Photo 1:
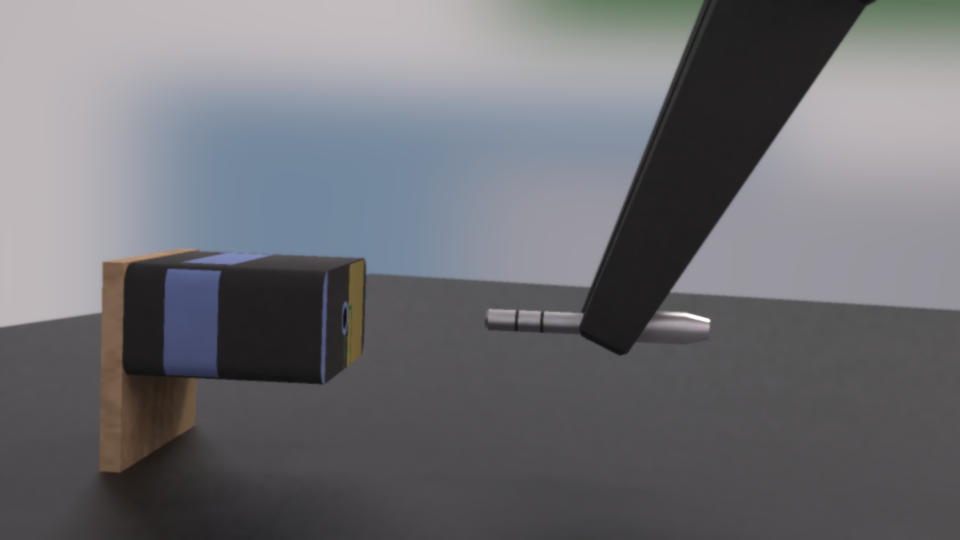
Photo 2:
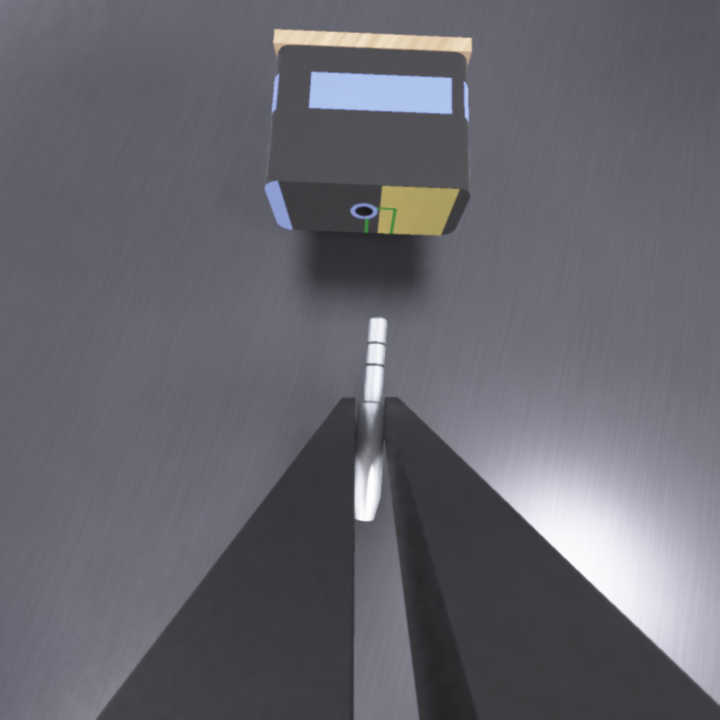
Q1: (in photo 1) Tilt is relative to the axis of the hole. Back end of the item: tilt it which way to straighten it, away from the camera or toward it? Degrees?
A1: Away from the camera, 3°
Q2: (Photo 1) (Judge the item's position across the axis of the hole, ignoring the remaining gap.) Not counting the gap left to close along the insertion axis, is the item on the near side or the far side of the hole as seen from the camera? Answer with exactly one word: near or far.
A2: far
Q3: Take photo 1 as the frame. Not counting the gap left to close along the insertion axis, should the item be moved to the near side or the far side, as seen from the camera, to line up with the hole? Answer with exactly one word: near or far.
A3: near
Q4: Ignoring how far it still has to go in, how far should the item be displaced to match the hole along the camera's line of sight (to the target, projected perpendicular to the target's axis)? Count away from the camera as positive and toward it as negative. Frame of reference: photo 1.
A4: -6.2 mm
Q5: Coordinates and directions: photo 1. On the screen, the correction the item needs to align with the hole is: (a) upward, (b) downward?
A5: (b) downward
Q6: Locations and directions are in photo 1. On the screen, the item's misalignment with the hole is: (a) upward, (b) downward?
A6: (a) upward
